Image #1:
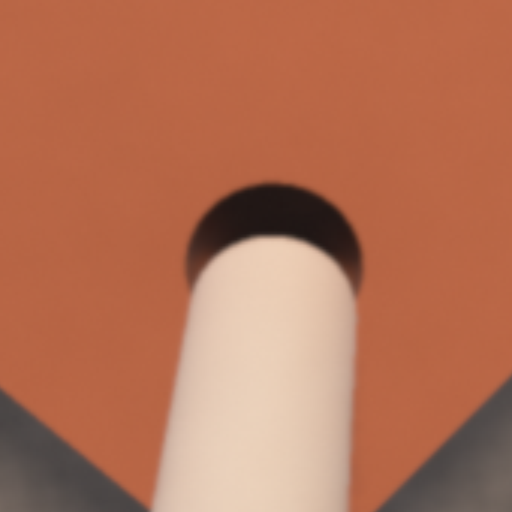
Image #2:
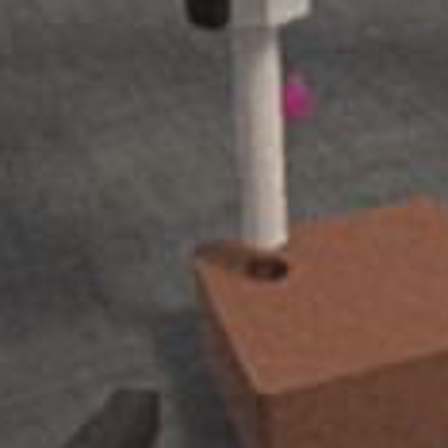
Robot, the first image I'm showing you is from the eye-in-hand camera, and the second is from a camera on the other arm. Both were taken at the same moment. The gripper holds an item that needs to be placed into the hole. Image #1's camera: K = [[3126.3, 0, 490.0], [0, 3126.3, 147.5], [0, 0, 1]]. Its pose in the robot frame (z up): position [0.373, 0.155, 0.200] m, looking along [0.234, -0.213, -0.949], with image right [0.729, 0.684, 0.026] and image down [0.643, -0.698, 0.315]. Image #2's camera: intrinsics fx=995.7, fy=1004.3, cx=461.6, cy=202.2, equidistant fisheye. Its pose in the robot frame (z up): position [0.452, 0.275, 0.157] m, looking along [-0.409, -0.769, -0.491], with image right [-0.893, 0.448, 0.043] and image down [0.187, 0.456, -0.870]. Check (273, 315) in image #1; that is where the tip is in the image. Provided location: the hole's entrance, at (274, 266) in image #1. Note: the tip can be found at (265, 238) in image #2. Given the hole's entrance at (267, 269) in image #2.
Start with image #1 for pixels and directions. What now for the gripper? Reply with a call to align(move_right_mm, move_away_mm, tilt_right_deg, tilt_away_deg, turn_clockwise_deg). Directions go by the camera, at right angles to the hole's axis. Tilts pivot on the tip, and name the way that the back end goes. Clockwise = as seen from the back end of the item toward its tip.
align(-0.2, 0.3, 0, 0, 0)
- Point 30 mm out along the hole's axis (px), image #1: (247, 505)
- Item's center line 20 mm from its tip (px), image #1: (254, 479)
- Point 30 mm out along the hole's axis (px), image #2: (259, 137)
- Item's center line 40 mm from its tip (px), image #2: (255, 50)
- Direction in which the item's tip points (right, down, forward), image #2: [-0.04, 0.87, 0.49]
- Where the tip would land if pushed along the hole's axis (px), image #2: (267, 270)
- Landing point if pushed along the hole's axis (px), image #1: (279, 261)
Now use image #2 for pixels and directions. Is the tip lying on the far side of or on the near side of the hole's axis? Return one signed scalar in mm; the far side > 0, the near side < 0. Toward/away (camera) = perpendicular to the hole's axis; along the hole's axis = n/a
-0.4
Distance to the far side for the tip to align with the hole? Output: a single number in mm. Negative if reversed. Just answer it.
0.4
